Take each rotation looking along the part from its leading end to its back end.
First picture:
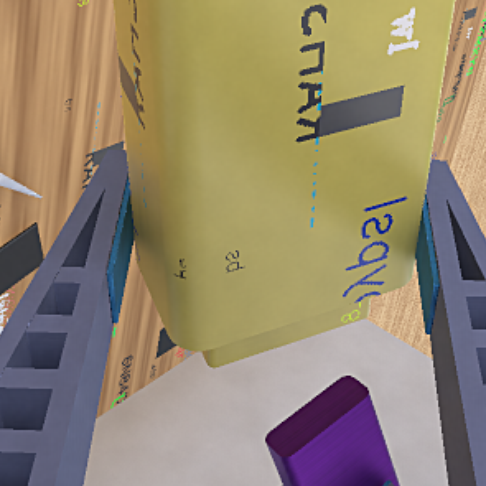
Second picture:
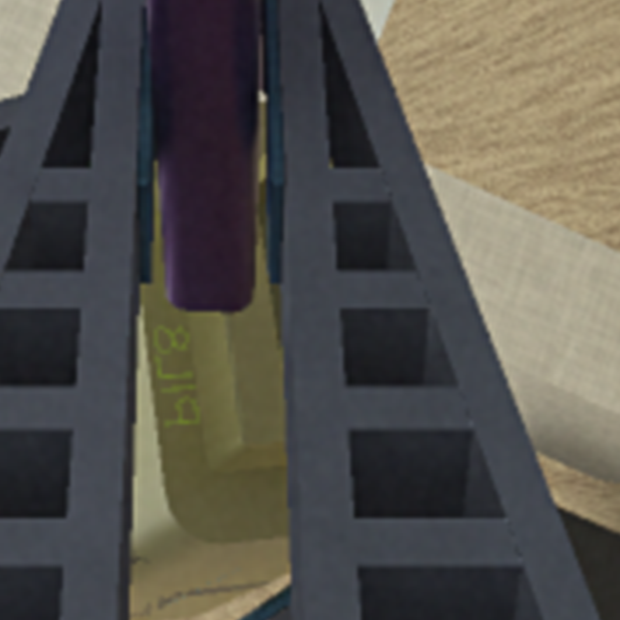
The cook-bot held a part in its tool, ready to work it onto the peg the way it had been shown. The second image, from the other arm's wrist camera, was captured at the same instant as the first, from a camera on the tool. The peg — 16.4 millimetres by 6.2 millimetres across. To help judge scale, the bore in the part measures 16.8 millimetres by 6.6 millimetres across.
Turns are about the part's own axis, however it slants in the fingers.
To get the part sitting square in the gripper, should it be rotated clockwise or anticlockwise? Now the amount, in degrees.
25° anticlockwise

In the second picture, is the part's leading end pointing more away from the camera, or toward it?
toward
